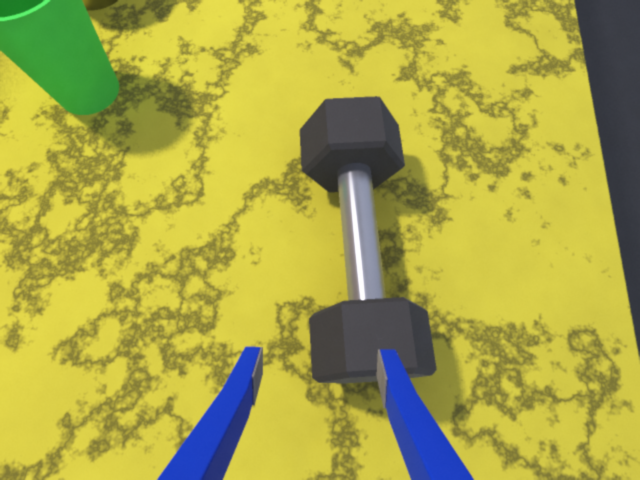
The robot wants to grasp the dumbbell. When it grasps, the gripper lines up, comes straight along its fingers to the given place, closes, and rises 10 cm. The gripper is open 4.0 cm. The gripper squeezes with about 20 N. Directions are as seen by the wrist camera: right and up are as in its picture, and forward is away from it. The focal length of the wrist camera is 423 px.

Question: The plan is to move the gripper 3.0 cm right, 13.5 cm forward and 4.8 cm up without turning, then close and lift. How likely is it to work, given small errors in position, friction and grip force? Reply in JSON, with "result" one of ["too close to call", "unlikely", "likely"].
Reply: {"result": "too close to call"}
